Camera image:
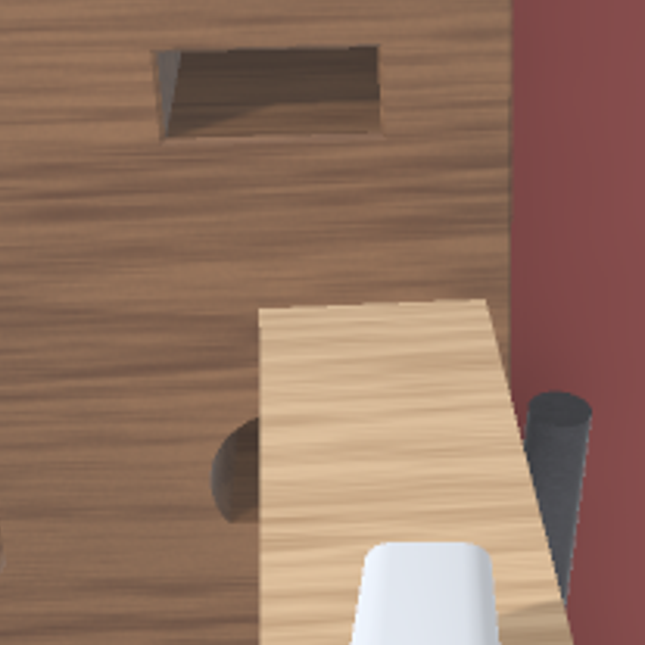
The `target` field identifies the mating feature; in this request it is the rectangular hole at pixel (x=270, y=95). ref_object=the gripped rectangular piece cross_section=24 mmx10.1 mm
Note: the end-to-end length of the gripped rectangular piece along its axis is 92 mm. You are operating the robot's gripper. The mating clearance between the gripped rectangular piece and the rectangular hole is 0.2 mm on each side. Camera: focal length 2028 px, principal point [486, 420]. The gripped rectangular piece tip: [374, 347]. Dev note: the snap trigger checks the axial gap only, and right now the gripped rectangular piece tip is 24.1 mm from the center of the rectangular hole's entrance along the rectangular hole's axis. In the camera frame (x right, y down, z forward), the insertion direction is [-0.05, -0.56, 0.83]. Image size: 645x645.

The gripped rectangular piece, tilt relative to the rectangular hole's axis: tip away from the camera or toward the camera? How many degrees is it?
7° away

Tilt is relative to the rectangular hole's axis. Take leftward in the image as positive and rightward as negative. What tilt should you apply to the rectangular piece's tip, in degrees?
-2°

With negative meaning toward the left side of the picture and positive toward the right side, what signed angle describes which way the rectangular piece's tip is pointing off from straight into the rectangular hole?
-2°

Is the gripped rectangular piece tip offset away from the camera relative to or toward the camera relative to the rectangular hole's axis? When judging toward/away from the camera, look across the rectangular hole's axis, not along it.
away

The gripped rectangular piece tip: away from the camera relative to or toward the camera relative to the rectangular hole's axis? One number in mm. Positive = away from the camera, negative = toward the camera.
17.6

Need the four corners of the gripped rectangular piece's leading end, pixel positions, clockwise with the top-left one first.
[259, 309], [485, 299], [485, 384], [264, 395]

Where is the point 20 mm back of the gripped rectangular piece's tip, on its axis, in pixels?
[384, 432]

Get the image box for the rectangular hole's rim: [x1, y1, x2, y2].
[156, 49, 381, 141]

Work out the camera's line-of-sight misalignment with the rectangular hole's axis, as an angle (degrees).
25

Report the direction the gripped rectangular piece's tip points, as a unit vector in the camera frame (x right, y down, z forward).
[-0.10, -0.45, 0.89]

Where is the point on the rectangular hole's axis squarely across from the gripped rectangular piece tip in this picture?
[261, 196]

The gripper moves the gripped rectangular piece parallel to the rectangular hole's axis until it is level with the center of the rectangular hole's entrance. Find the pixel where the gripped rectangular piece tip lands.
[373, 238]

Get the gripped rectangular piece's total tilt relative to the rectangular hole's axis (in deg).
8
